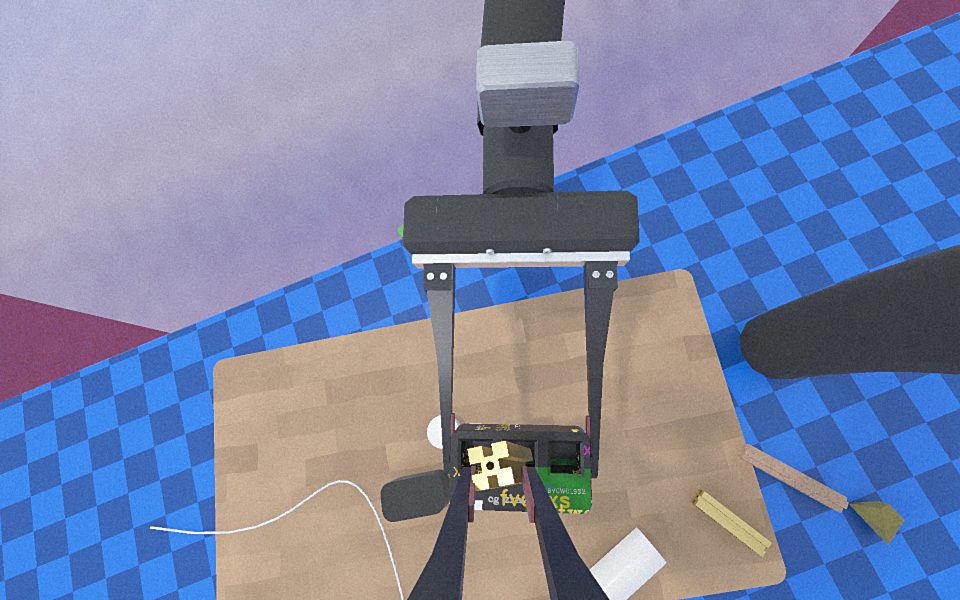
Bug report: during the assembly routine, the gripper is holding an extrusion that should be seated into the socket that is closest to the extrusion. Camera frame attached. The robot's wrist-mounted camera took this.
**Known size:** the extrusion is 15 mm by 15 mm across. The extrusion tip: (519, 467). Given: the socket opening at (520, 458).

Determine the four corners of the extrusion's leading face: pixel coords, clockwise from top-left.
(502, 455), (530, 448), (537, 480), (508, 486)
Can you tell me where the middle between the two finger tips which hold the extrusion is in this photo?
(498, 473)
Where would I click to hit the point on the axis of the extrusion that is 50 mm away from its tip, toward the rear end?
(499, 466)
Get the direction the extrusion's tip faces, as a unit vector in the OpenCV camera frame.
[0.24, 0.35, 0.91]
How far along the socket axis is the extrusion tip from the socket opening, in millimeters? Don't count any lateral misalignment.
Can't tell exactly from nearly end-on: probably 13 to 40 mm. A side view would settle it.
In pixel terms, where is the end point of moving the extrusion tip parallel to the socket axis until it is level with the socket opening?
(519, 458)
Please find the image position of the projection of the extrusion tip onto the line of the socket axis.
(519, 467)
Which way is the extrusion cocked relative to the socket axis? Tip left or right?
right
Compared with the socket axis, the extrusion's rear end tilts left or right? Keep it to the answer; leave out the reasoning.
left
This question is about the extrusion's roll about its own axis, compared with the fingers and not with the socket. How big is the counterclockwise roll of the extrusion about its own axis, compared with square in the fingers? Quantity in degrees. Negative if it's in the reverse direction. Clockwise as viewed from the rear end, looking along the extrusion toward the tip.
11
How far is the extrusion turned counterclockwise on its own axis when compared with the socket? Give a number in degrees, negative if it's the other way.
14
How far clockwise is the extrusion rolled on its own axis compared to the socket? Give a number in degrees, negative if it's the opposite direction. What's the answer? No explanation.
-14
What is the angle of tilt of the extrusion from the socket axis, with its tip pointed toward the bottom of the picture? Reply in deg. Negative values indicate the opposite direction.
14
